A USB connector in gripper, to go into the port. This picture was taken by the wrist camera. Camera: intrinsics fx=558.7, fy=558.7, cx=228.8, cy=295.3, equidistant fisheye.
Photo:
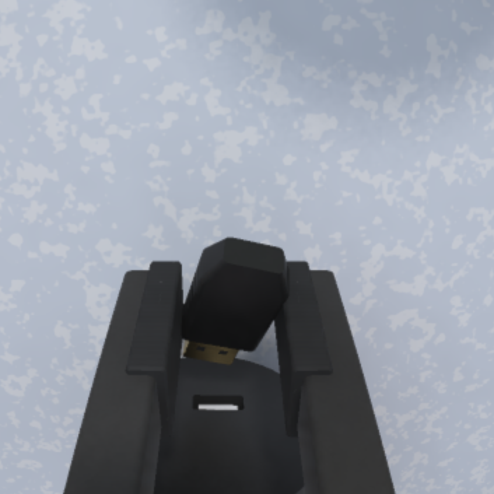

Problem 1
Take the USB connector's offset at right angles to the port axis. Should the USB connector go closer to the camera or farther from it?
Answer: Closer
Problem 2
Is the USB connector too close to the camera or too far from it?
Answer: Too far
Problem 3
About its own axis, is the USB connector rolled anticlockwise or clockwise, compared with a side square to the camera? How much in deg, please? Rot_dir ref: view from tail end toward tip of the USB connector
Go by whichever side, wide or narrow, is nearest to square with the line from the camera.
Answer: anticlockwise, 18°
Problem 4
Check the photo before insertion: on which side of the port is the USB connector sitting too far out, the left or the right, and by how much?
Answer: The left, 3.1 mm
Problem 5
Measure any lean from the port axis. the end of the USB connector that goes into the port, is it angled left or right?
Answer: left
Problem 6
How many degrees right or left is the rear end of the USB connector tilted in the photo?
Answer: 12° right.
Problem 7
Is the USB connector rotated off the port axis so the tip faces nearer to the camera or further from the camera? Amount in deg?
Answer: further, 23°
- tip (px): [207, 353]
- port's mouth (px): [218, 402]
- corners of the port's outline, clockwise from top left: [192, 394], [243, 395], [244, 409], [192, 409]
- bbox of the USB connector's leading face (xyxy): [182, 340, 232, 365]
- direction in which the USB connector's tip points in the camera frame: [-0.25, 0.53, 0.81]
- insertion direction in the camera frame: [-0.05, 0.84, 0.54]
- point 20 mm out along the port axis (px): [221, 338]
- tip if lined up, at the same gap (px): [220, 366]
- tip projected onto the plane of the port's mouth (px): [206, 388]
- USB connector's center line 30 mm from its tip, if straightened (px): [212, 242]
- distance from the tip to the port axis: 5.8 mm
